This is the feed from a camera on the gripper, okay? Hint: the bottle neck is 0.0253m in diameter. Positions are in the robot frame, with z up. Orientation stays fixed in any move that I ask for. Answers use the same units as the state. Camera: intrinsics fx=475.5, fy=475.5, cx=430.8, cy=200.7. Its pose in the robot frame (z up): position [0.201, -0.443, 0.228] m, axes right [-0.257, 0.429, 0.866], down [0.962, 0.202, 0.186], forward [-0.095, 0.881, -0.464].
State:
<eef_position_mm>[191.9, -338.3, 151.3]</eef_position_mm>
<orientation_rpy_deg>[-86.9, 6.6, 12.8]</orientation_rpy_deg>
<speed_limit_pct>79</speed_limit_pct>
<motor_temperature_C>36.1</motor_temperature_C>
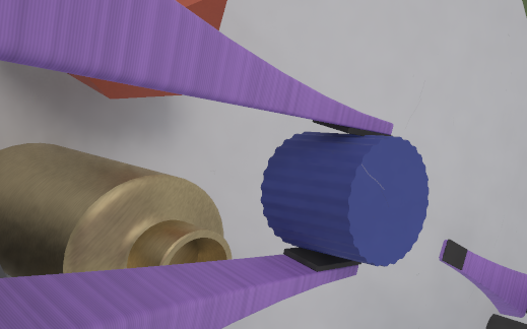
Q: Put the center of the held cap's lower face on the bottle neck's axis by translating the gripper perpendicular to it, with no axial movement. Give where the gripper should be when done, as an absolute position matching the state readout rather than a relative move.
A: [223.7, -333.9, 151.3]

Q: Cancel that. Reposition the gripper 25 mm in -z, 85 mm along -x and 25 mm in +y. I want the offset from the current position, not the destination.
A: [-85.0, 25.0, -25.0]
